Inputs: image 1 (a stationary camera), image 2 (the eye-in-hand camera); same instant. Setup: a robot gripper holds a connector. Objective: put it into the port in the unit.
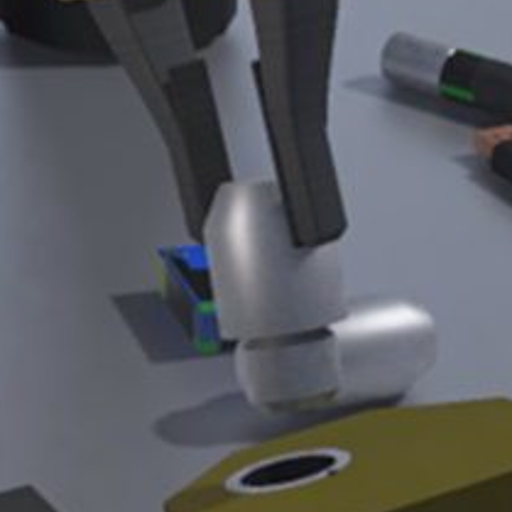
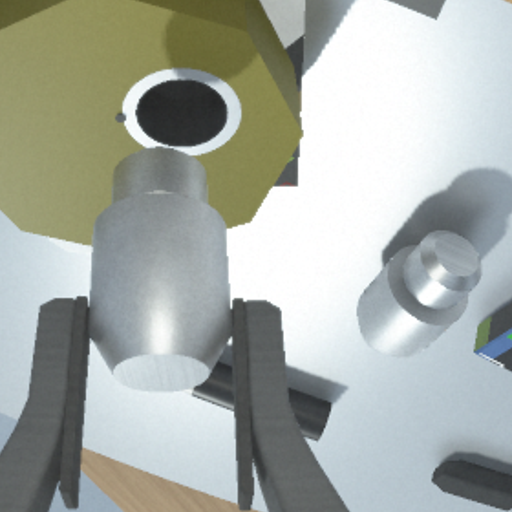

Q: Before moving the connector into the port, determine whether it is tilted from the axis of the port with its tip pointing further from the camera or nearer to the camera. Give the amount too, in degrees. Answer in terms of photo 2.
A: nearer, 5°
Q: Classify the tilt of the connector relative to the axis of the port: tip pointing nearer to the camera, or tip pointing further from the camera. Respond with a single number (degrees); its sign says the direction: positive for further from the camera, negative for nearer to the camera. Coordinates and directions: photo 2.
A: -5
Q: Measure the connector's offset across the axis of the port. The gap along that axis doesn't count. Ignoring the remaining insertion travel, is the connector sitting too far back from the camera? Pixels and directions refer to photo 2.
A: Yes.
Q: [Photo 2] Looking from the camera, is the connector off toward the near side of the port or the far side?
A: Far side
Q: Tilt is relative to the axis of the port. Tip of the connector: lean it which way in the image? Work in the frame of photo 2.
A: Right
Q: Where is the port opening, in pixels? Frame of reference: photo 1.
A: (288, 470)
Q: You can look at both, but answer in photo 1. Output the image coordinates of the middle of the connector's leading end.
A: (298, 405)
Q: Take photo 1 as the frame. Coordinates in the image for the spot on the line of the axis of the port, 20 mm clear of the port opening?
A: (263, 361)
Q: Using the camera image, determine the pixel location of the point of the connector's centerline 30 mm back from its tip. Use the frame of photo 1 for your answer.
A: (270, 235)
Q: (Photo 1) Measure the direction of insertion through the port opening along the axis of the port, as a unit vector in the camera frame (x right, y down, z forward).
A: [0.18, 0.96, 0.20]
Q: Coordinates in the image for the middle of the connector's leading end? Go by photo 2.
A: (159, 167)
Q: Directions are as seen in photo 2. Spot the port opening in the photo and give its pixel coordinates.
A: (181, 114)
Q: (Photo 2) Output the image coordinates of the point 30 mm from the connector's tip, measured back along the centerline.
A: (160, 317)
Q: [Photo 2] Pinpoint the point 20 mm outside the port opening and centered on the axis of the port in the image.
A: (180, 194)
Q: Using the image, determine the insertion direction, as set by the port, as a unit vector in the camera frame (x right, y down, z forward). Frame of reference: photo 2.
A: [-0.04, -0.69, 0.72]
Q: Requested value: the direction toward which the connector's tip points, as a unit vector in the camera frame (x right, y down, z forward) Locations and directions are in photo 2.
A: [-0.06, -0.75, 0.66]
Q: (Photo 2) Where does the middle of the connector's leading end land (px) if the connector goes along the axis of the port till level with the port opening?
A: (161, 123)
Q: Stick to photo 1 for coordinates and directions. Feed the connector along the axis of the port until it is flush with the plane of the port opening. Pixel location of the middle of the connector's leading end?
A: (312, 467)
